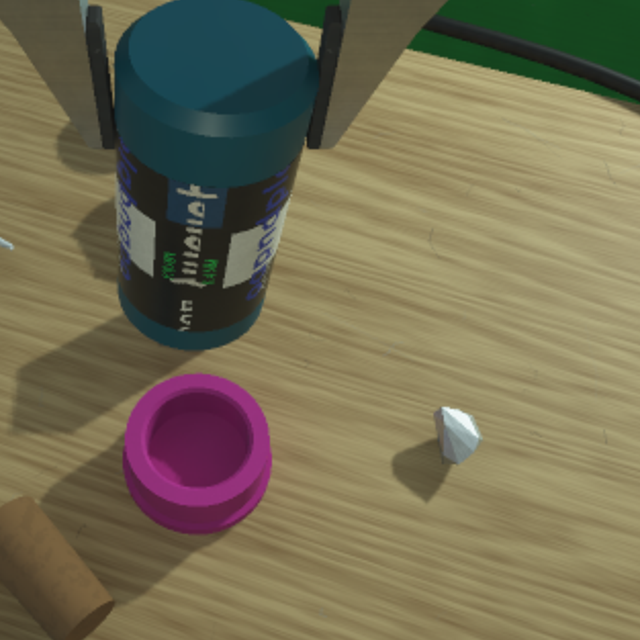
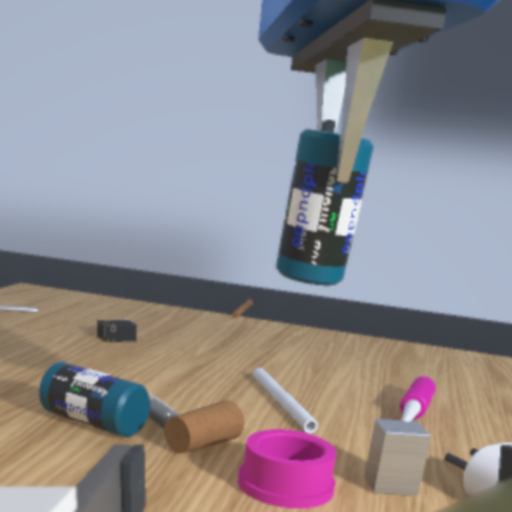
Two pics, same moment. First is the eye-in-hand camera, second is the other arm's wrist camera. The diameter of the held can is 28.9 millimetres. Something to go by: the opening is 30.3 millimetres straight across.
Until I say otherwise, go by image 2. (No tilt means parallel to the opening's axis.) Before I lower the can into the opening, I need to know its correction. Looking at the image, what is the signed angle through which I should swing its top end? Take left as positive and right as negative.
4°
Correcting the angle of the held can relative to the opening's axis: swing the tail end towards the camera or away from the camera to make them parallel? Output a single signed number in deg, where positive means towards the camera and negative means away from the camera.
-4
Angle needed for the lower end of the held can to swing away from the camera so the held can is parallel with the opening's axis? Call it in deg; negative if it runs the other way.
-4
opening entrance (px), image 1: (197, 437)
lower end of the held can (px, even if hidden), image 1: (190, 295)
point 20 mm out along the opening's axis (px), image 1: (197, 406)
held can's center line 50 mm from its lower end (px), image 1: (215, 84)
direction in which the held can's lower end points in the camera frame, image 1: [-0.08, 0.49, 0.87]
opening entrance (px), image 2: (291, 446)
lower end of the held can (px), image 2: (308, 277)
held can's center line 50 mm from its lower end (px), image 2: (334, 149)
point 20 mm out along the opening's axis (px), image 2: (297, 405)
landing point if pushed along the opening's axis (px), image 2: (284, 444)
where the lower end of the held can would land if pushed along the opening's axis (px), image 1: (192, 445)
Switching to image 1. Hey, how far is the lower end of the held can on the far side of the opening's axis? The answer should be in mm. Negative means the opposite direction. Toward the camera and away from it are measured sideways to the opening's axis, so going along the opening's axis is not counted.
-2.7
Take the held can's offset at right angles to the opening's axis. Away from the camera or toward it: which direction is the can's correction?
Away from the camera.
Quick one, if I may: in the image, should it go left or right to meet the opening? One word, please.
right
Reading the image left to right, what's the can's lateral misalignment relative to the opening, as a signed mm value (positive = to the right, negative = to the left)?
-1.5 mm
